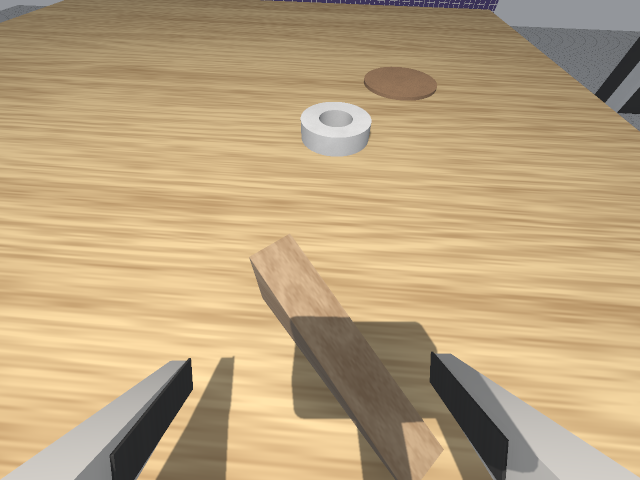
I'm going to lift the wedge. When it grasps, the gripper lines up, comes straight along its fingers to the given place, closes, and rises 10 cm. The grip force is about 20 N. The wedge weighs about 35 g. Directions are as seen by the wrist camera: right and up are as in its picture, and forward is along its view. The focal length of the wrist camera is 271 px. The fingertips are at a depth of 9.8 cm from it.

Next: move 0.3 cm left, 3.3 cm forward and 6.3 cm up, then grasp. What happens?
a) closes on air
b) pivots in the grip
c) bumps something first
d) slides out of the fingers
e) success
a

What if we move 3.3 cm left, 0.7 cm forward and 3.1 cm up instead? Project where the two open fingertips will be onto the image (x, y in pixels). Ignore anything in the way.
[113, 283] and [337, 279]

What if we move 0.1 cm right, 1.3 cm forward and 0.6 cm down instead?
[211, 372] and [419, 366]

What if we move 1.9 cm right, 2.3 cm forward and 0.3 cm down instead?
[259, 354] and [451, 349]

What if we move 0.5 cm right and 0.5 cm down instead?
[206, 387] and [443, 380]
